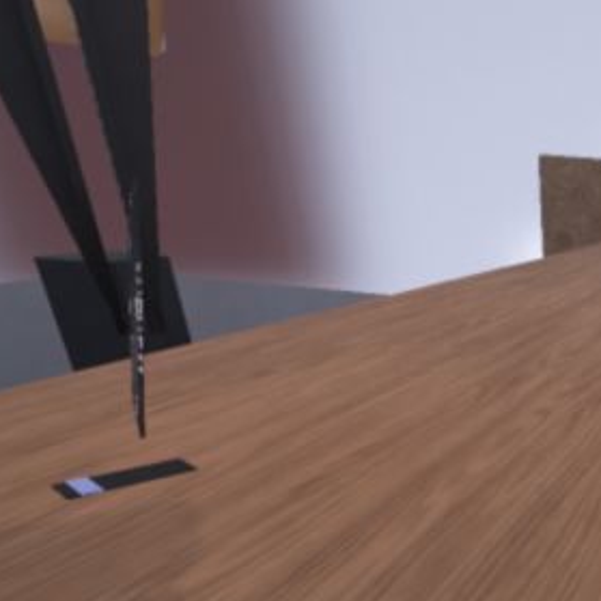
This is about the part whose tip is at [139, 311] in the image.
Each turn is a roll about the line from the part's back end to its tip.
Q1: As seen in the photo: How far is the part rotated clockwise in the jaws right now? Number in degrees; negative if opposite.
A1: 11.6
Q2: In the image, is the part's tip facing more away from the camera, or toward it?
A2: Toward
